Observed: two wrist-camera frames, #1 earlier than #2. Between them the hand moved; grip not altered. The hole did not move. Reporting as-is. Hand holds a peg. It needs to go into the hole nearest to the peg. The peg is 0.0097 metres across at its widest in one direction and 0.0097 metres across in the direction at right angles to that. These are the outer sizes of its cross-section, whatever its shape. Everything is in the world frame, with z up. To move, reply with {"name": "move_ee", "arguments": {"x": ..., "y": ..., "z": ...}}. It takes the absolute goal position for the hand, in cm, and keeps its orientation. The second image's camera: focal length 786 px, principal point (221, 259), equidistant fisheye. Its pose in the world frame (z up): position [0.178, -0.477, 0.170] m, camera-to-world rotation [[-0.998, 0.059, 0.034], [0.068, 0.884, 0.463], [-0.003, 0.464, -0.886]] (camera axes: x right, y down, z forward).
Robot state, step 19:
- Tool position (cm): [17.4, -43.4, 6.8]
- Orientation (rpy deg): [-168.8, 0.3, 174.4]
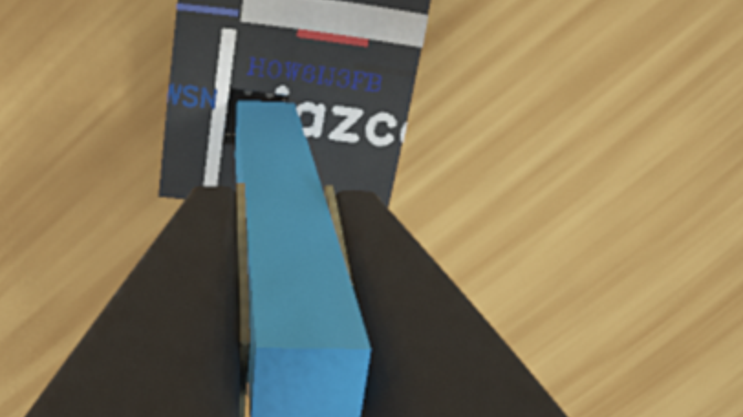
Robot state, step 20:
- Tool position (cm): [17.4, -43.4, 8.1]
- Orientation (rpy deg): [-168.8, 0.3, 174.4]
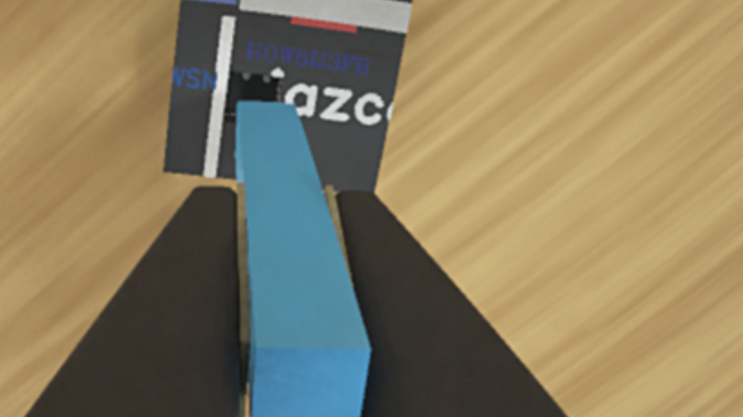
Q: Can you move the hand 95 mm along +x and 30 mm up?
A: {"name": "move_ee", "arguments": {"x": 26.9, "y": -43.4, "z": 11.1}}

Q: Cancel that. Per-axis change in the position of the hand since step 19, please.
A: [0.0, 0.0, 1.3]
